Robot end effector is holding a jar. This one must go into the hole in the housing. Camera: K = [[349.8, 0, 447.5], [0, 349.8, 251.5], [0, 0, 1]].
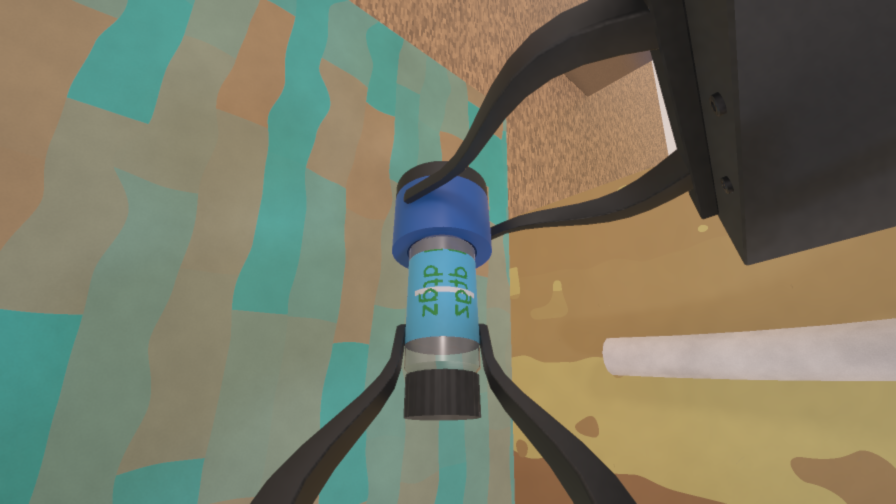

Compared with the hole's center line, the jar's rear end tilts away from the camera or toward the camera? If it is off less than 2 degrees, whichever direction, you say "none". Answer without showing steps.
none
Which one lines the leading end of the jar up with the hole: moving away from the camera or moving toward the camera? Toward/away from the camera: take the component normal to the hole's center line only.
Away
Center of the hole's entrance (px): (442, 253)
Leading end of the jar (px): (442, 248)
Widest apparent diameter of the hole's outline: 70 px
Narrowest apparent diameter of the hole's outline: 34 px
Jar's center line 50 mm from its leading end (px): (442, 390)
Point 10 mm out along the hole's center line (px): (442, 277)
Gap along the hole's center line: 0 mm
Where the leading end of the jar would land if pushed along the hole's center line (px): (442, 248)
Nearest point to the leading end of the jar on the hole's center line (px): (442, 254)
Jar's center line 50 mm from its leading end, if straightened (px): (442, 390)
